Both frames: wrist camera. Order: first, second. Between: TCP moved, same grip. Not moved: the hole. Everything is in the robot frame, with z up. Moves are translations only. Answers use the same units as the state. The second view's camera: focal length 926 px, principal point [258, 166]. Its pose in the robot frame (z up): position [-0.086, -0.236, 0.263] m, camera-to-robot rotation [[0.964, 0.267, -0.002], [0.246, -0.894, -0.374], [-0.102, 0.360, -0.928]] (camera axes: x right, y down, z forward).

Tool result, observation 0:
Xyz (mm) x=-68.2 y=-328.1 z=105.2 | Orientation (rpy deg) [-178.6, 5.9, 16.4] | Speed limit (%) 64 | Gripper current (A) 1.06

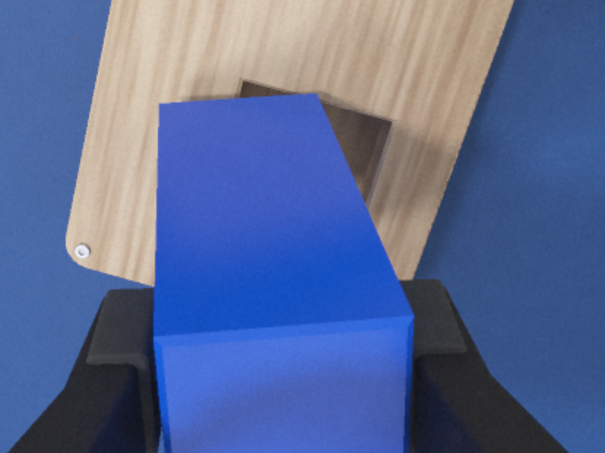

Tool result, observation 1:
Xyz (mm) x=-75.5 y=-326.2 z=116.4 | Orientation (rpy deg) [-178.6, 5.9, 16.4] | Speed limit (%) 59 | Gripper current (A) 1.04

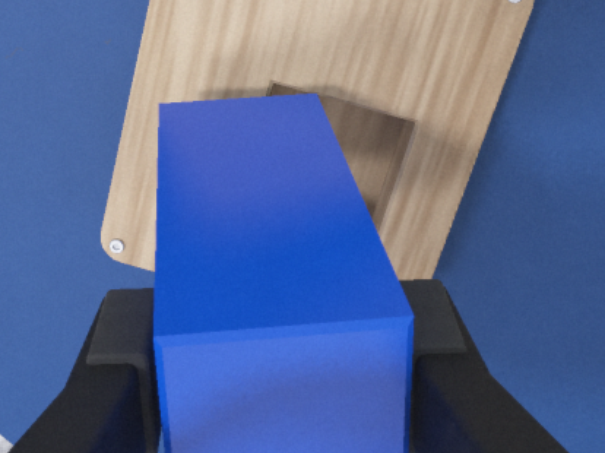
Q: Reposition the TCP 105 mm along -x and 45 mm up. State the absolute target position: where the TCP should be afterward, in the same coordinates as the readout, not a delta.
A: x=-180.5 y=-326.2 z=161.4
